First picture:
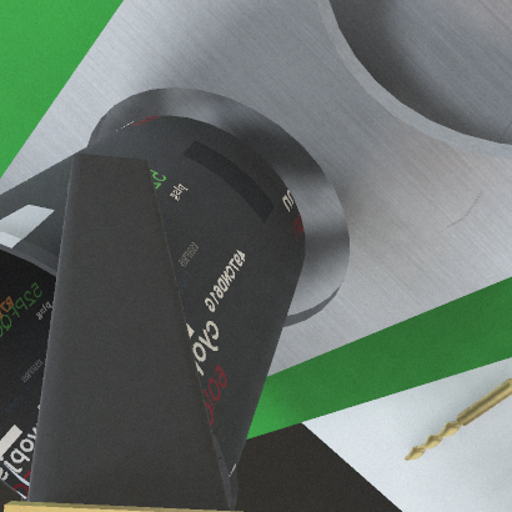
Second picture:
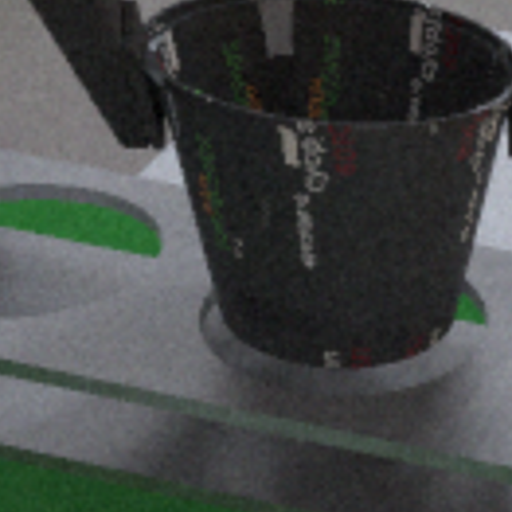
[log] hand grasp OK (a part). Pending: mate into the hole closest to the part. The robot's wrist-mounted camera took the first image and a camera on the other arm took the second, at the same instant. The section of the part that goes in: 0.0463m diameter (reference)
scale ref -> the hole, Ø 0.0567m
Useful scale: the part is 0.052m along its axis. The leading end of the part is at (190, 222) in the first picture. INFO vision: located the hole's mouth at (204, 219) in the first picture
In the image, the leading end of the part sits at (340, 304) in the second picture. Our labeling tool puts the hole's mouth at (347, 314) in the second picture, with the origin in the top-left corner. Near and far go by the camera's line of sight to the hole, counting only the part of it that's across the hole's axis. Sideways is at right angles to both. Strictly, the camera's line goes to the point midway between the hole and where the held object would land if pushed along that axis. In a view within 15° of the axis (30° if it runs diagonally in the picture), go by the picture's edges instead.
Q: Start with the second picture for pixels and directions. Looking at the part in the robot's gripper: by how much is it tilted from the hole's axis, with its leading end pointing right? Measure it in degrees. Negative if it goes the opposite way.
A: -2.1
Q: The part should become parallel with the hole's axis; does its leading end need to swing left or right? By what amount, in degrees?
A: 2.1 degrees right
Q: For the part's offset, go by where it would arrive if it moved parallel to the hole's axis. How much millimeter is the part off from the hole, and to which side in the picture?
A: 1 mm to the left
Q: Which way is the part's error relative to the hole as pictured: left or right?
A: Left
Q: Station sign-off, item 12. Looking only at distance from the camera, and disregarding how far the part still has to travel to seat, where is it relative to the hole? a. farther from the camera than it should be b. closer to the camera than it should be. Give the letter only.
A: a
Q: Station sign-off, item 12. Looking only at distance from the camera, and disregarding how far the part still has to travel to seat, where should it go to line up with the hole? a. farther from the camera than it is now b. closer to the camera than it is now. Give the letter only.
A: b
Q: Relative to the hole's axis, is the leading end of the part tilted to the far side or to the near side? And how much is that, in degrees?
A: 0.0 degrees
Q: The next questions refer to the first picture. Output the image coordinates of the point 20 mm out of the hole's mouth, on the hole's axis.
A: (153, 282)
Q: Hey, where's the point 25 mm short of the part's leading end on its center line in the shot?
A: (126, 299)
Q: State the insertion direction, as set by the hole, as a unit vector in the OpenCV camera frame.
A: [0.55, -0.60, 0.58]
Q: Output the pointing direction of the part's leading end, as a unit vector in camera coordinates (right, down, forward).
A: [0.55, -0.57, 0.61]
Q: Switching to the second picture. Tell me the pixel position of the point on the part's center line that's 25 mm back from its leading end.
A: (339, 191)
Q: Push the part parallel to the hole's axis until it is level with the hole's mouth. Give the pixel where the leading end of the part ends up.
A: (340, 308)
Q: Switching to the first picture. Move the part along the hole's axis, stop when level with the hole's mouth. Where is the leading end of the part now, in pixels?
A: (193, 219)
